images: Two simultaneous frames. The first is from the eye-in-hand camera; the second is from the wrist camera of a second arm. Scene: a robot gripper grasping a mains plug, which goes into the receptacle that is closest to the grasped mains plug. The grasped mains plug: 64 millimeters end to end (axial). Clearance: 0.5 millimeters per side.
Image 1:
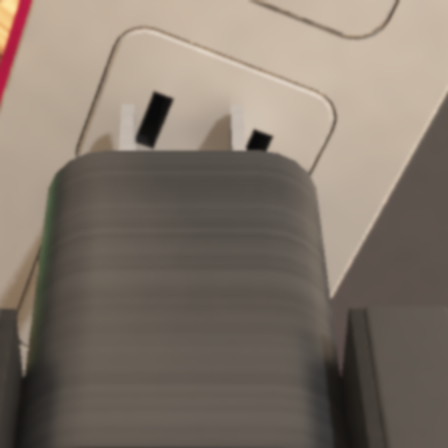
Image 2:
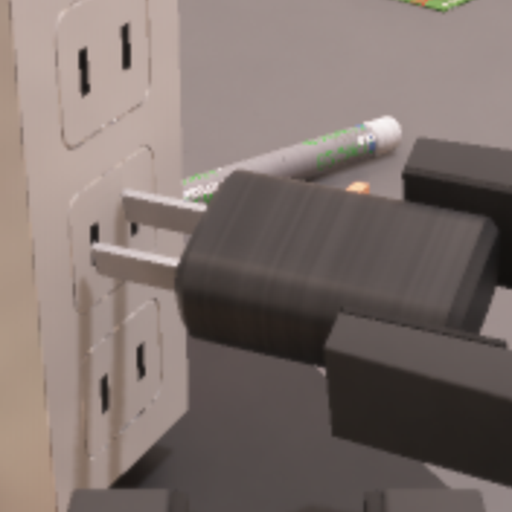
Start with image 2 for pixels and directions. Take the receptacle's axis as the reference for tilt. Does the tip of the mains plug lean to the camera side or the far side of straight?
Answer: It leans to the camera side, by 6°.

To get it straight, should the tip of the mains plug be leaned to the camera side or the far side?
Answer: Lean it 6° to the far side.

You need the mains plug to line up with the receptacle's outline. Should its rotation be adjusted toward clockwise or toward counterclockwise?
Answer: It should be adjusted toward clockwise.

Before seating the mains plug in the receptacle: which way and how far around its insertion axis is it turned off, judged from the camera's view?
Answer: counterclockwise 20°

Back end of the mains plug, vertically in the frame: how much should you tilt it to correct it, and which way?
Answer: 2°, down

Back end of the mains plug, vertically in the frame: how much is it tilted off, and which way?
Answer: 2°, up

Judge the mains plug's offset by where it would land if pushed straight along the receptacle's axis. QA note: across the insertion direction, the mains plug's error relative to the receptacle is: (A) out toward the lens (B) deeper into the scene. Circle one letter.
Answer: A

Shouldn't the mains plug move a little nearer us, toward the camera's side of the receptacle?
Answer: No
